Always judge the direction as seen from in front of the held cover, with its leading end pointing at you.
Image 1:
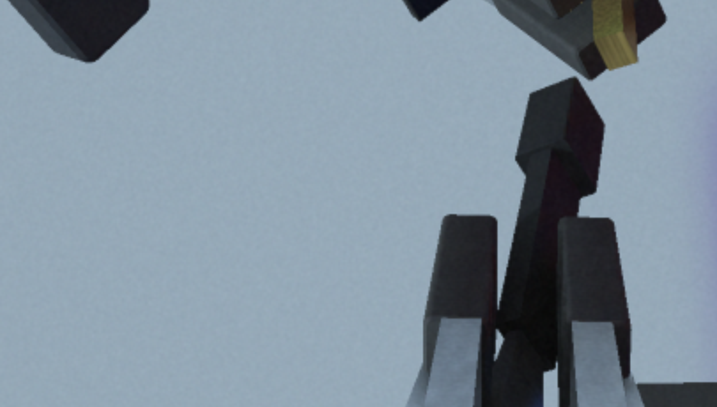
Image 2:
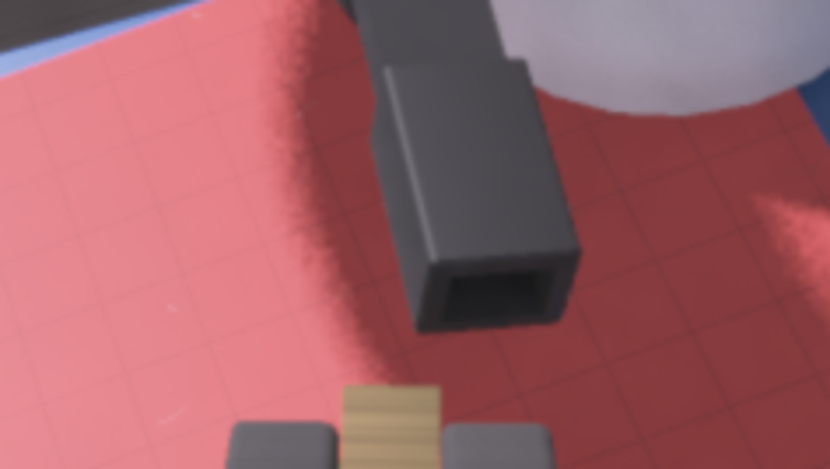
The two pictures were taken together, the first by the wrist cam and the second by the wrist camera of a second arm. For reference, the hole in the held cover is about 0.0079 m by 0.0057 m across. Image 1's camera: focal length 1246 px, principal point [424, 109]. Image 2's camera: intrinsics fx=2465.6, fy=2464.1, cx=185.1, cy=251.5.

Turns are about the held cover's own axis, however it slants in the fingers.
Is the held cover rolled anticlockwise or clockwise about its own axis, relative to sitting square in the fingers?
clockwise
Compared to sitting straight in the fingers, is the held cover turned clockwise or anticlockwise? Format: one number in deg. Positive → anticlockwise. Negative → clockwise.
-29
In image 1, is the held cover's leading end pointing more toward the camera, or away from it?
away
